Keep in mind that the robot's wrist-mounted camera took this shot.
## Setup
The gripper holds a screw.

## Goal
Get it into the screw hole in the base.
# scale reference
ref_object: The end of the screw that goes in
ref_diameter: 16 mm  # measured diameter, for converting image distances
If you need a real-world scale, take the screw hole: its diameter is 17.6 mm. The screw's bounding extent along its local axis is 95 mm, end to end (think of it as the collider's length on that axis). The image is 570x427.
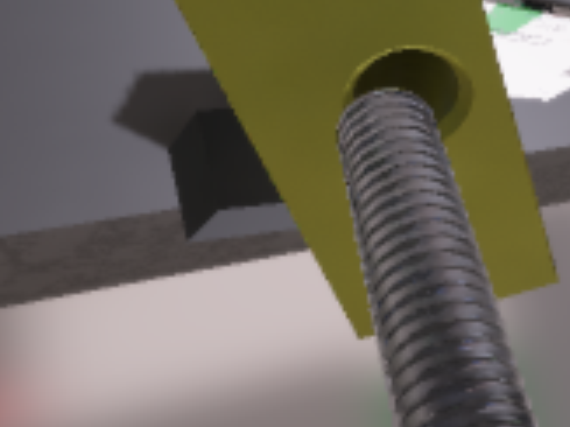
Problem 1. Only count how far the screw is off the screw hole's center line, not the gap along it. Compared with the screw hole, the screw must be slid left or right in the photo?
Right

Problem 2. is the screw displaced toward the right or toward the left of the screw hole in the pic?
toward the left

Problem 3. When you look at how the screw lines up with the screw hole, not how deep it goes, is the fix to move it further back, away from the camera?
Yes

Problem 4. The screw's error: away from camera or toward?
Toward the camera.

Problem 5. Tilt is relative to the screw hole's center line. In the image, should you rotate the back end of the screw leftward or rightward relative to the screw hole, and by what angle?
Leftward, 3°
